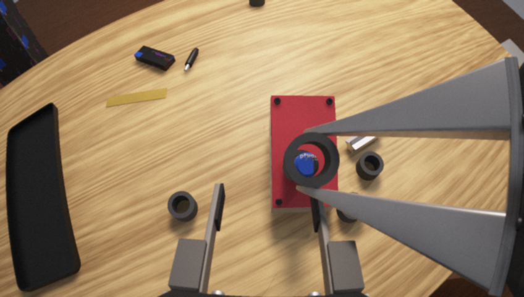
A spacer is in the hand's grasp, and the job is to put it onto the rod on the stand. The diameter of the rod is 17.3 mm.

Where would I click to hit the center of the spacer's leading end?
(308, 160)
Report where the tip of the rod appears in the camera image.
(307, 164)
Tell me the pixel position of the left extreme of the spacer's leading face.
(283, 160)
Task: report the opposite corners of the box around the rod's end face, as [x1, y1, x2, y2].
[298, 155, 316, 174]
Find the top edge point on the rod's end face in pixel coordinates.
(307, 155)
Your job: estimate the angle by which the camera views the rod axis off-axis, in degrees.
10°
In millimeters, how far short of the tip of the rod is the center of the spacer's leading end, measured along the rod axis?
Hard to tell when looking along the axis: roughly 36 to 56 mm. A look from the side would help.
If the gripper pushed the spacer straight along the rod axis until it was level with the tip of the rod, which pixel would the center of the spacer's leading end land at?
(298, 163)
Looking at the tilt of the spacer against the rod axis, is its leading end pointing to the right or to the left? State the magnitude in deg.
Right, 2°
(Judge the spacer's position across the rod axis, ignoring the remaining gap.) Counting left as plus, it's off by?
6.5 mm
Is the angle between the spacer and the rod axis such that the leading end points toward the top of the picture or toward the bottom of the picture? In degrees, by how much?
Up, 1°
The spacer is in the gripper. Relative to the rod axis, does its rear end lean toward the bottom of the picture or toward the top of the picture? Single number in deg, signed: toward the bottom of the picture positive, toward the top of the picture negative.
1
